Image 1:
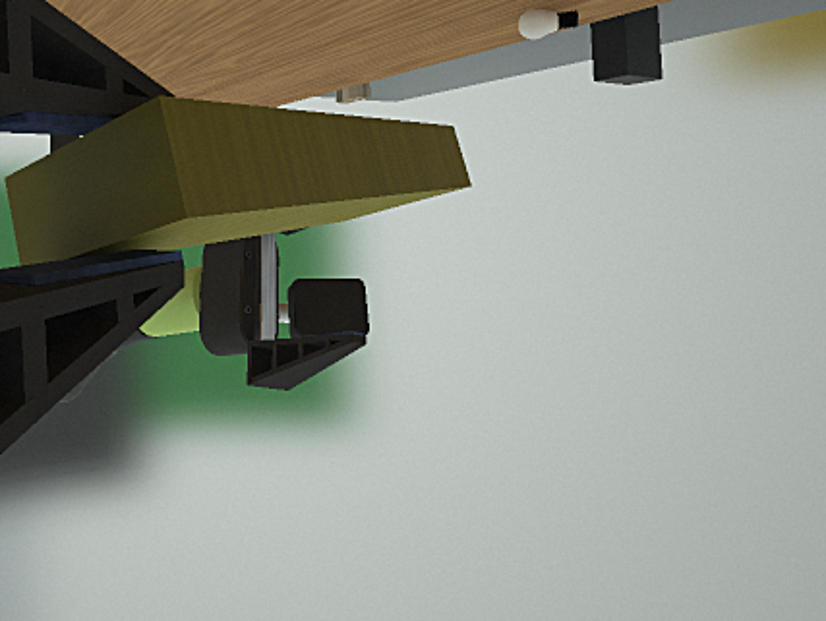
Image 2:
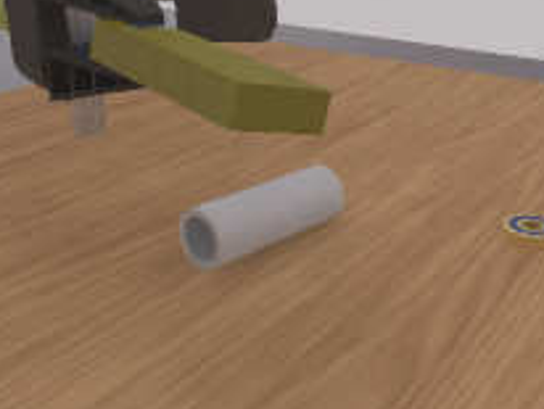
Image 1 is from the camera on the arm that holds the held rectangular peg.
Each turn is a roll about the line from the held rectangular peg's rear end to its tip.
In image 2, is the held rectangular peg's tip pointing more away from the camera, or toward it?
toward
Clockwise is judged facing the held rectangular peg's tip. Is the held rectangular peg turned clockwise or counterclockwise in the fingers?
clockwise
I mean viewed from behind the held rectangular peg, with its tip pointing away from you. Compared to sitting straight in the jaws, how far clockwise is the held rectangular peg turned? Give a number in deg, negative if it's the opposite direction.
-13.1
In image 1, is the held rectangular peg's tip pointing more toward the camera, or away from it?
away
